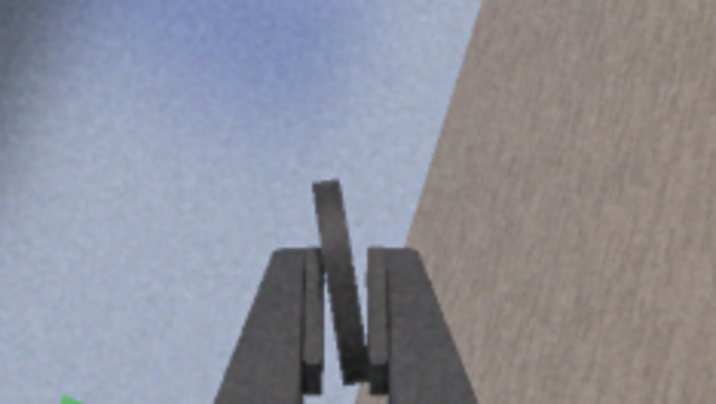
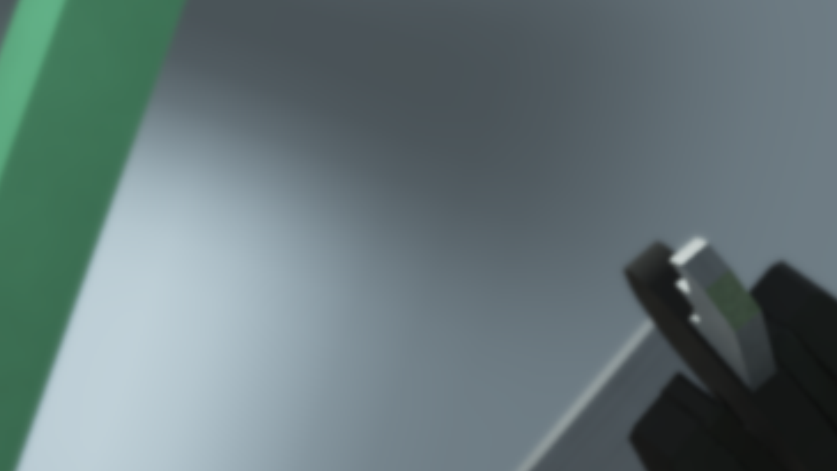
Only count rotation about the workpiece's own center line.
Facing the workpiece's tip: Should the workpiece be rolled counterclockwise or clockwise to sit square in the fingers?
counterclockwise
